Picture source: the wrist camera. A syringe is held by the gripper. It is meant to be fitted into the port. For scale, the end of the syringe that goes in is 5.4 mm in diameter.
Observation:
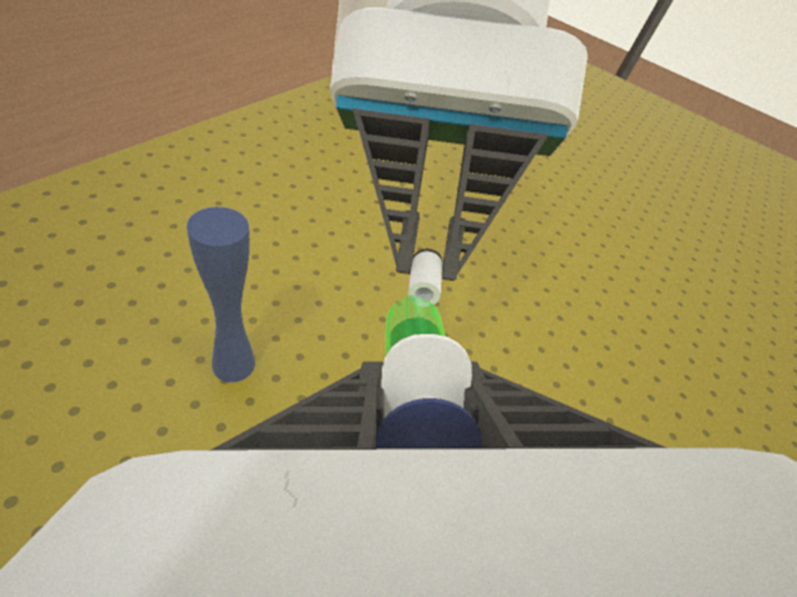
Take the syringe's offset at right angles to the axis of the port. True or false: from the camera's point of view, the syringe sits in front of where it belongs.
False
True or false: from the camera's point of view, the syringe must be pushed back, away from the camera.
False
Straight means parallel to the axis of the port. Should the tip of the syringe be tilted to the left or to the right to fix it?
The tip should be tilted to the right.
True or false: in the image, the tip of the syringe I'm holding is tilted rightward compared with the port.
False
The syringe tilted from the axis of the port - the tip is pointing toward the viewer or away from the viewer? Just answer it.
Away
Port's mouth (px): (424, 294)
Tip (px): (410, 300)
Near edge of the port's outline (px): (425, 287)
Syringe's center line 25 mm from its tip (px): (413, 324)
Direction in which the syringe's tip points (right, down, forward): [-0.02, -0.36, 0.93]
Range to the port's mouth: 18.5 cm
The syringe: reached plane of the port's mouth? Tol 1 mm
Yes
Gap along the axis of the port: 1 mm
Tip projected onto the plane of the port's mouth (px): (410, 298)
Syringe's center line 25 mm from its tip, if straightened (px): (404, 344)
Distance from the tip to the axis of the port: 6 mm
